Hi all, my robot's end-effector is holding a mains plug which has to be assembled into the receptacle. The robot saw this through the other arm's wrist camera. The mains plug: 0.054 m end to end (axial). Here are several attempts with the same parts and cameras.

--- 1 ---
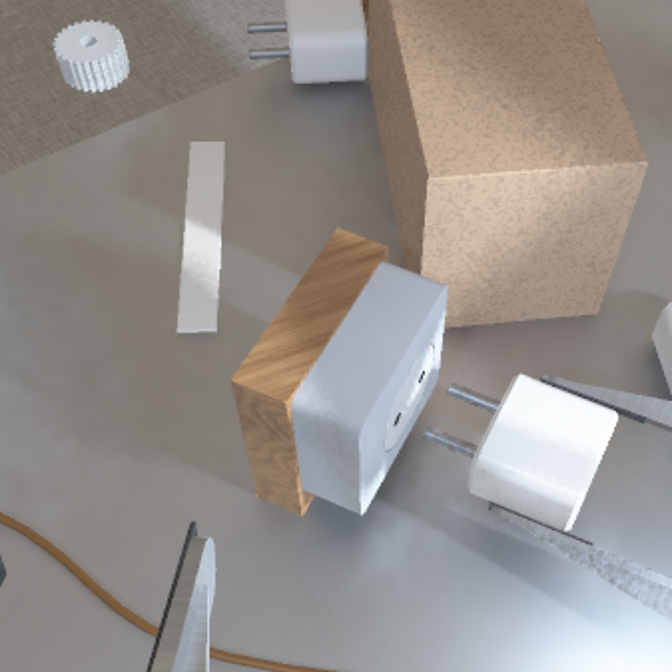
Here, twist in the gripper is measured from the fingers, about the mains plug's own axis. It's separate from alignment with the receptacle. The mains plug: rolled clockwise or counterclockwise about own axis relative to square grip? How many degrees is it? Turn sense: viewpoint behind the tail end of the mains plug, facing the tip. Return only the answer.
30.3° clockwise
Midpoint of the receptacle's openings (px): [409, 397]
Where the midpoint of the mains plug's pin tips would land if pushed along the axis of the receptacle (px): [409, 398]
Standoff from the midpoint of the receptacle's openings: 10.1 mm

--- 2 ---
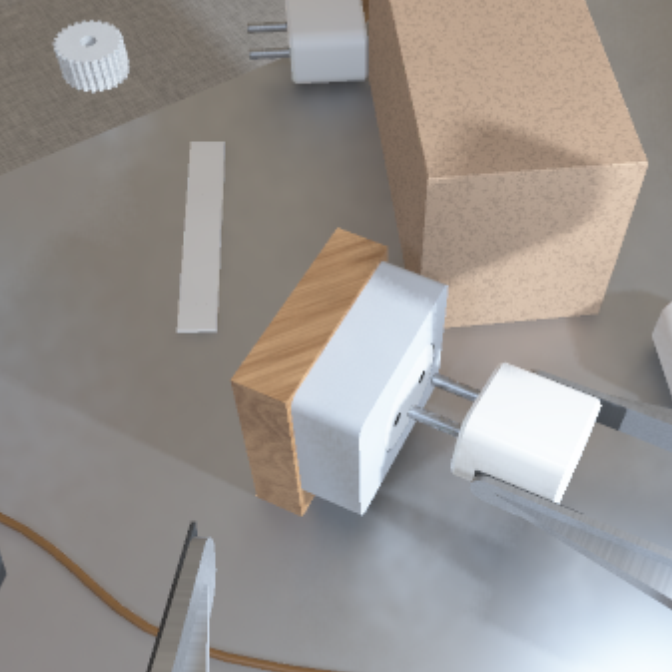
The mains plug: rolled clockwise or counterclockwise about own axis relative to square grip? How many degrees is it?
16.1° clockwise
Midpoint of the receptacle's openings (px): [409, 397]
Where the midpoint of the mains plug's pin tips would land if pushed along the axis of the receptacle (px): [411, 390]
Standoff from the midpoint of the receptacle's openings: 3.7 mm

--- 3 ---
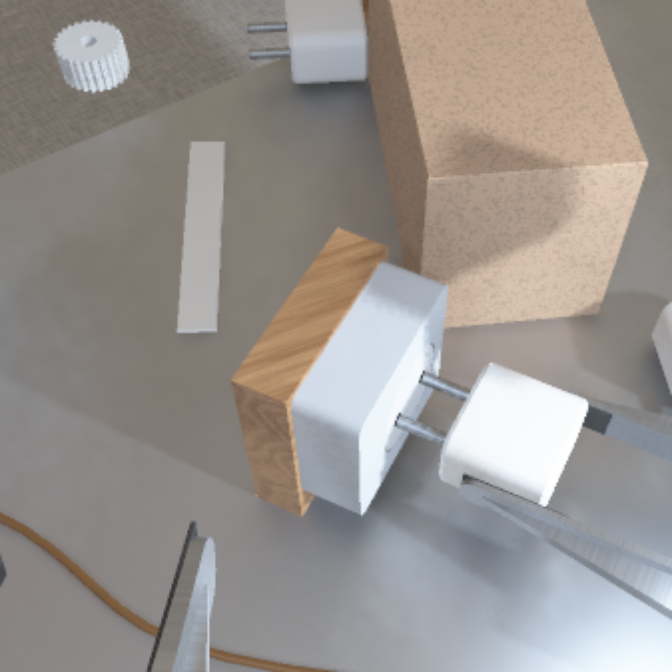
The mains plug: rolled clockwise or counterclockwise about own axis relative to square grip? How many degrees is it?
2.5° clockwise
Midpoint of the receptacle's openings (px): [409, 397]
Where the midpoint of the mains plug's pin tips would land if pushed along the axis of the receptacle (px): [409, 398]
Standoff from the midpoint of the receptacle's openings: 0.2 mm

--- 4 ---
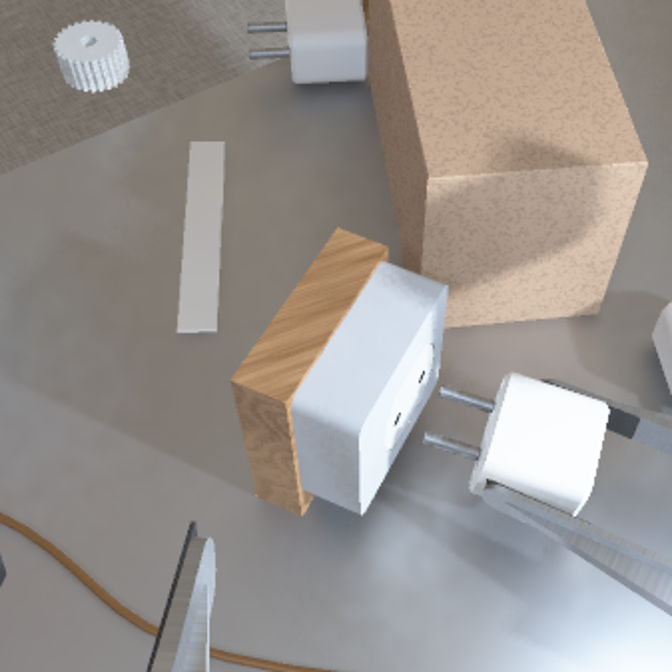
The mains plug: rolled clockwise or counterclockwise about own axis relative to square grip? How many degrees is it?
0.8° clockwise
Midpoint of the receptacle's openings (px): [409, 397]
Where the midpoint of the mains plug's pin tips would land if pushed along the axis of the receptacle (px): [408, 403]
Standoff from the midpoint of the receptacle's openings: 8.7 mm

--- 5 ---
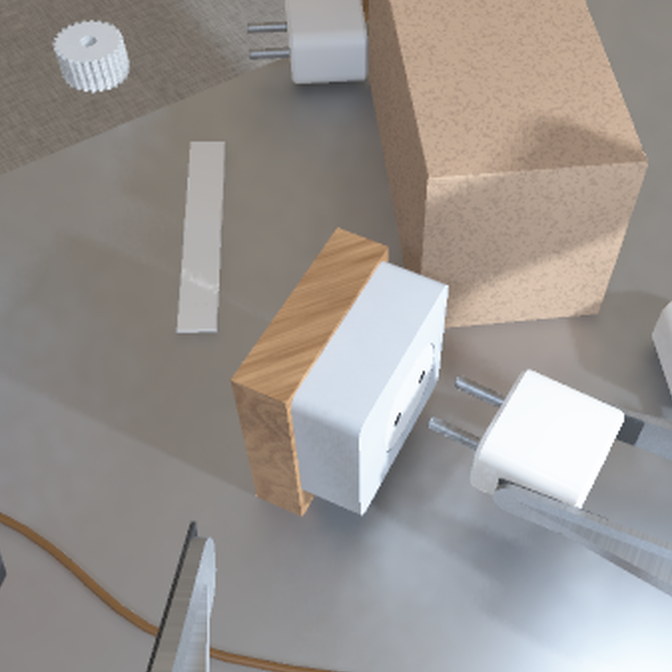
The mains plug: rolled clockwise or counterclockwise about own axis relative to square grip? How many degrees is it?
3.7° counterclockwise
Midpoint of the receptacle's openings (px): [409, 397]
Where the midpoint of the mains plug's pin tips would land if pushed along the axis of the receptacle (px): [412, 388]
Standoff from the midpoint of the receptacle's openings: 11.0 mm

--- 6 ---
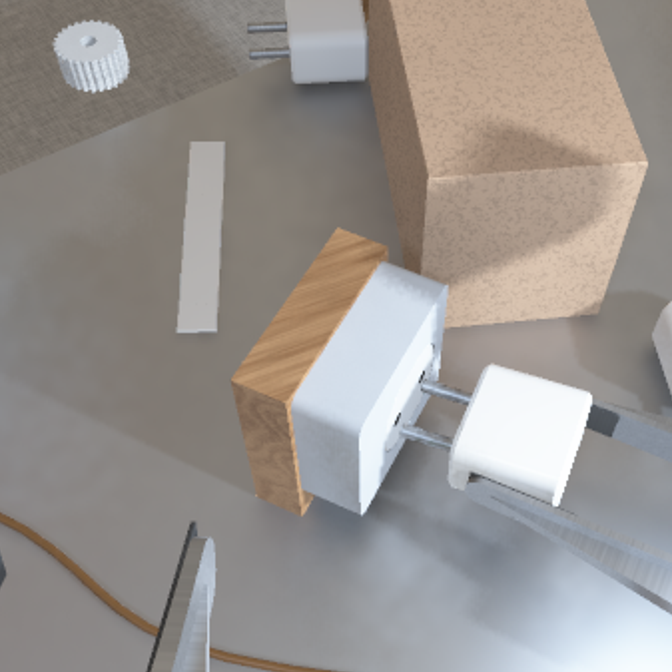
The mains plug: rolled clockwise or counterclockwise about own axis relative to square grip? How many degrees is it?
1.5° counterclockwise
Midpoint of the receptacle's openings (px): [409, 397]
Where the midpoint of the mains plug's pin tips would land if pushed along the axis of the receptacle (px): [405, 404]
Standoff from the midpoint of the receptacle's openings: 2.5 mm

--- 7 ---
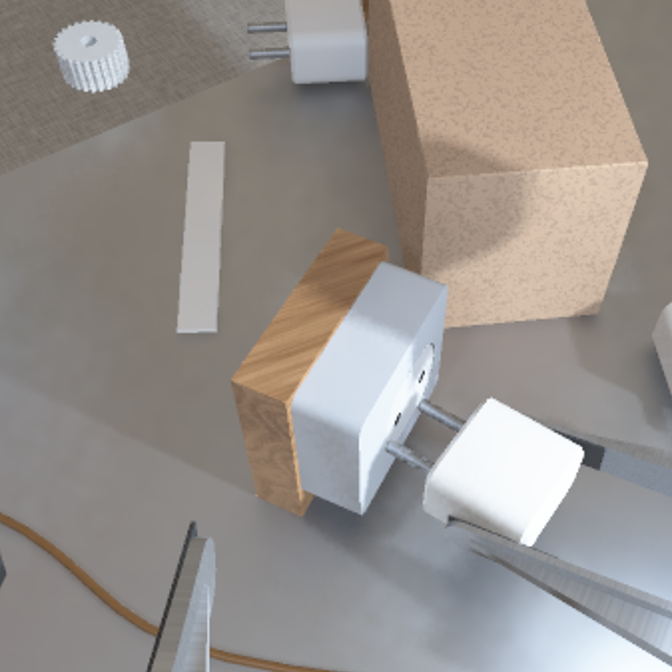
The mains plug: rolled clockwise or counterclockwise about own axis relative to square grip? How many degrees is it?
1.0° counterclockwise
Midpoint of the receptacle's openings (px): [409, 397]
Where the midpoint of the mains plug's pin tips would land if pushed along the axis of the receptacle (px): [396, 420]
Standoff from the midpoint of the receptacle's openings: 3.0 mm

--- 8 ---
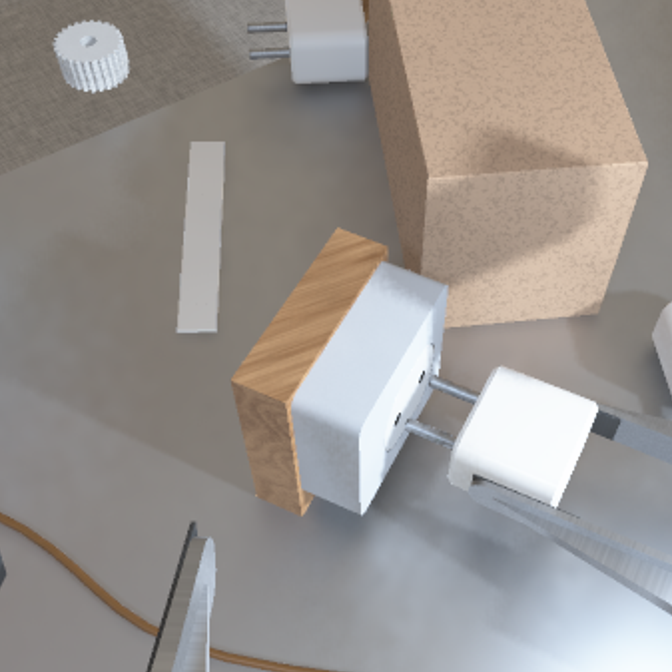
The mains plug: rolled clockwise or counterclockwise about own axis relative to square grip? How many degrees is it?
0.0°
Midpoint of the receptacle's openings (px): [409, 397]
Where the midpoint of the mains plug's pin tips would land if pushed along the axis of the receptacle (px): [409, 397]
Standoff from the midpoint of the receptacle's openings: 3.3 mm
